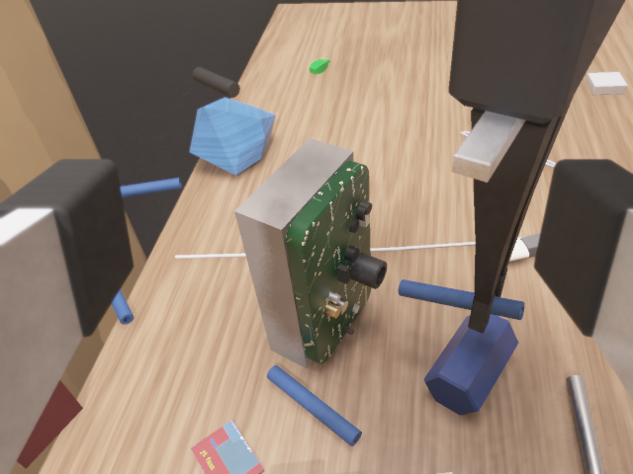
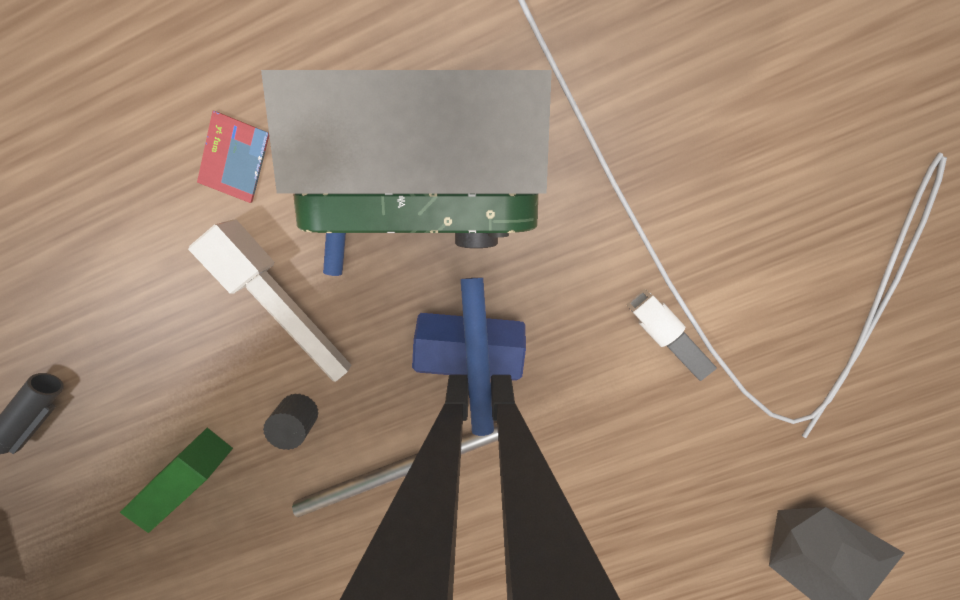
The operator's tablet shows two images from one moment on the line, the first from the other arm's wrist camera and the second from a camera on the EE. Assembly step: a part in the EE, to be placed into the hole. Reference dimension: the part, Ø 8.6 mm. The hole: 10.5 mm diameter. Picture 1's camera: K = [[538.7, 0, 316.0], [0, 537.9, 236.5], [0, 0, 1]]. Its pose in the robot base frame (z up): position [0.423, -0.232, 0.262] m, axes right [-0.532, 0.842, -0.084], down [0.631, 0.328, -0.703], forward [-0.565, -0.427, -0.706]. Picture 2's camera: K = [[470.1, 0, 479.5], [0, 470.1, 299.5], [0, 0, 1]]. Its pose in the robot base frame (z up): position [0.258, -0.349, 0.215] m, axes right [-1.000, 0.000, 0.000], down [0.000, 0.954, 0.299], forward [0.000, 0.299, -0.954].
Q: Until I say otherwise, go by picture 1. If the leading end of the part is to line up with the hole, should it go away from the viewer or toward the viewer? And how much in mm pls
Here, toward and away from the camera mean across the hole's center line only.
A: 0.5 mm away
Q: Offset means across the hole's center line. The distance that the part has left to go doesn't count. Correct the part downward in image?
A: No
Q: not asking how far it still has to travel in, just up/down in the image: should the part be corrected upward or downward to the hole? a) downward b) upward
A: b
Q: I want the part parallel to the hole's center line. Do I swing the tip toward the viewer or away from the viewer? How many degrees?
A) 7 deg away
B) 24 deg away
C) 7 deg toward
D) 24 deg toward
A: C
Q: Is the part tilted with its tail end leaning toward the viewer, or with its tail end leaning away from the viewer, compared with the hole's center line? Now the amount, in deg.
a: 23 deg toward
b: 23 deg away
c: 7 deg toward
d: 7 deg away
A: c
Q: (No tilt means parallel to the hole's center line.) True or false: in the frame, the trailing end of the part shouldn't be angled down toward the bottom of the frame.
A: False
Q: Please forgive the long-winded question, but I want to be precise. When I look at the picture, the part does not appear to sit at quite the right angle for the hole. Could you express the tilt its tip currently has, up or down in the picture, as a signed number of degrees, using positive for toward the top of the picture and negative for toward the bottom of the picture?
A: -10°
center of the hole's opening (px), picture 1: (380, 275)
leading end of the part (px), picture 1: (401, 287)
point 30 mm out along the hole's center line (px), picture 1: (434, 297)
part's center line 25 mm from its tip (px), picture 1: (449, 296)
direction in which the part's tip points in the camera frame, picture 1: [-0.84, -0.13, 0.52]
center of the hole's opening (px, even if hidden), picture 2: (476, 244)
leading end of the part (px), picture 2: (471, 278)
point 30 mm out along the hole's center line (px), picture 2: (476, 322)
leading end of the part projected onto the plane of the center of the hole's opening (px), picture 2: (471, 244)
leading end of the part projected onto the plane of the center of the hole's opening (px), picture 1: (379, 278)
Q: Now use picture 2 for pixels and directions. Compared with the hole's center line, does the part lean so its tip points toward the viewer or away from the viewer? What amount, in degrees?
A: 12 deg away
